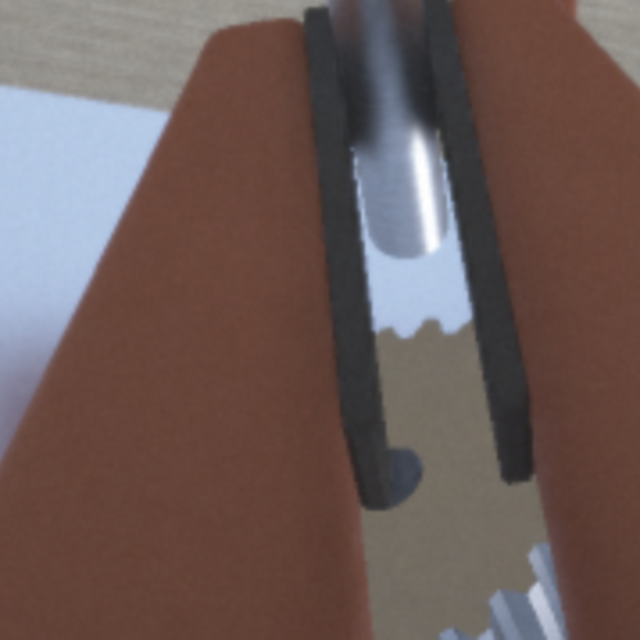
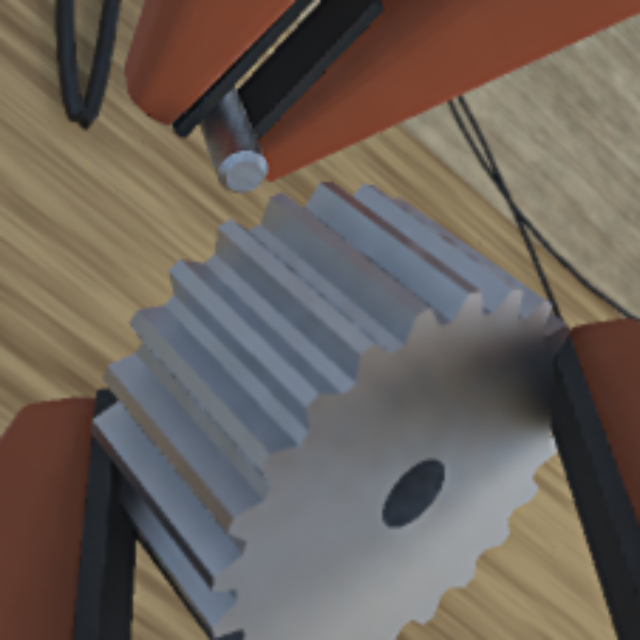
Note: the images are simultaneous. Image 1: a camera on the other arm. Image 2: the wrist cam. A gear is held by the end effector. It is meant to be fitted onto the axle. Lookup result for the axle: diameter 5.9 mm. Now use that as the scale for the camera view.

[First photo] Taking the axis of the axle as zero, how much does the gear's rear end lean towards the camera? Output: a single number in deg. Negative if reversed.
16.9
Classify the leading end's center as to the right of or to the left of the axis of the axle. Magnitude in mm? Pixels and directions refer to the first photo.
Left, 5 mm
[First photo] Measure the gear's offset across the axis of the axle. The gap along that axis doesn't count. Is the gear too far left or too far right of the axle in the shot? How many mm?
Left, 5 mm
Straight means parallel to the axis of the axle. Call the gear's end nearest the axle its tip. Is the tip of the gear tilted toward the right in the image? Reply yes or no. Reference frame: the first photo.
no
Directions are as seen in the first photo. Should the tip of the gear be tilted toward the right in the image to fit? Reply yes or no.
yes
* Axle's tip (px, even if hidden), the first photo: x=409, y=230
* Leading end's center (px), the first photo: x=388, y=478
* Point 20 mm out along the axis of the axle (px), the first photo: x=432, y=385
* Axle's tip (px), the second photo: x=244, y=176
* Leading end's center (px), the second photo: x=283, y=365
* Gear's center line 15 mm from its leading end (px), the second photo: x=390, y=470
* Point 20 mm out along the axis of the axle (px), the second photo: x=287, y=291
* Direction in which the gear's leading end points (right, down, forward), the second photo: [-0.63, -0.43, 0.65]
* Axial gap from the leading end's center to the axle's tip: 33 mm
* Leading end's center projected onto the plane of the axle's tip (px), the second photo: x=211, y=157
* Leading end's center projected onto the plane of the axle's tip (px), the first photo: x=341, y=243
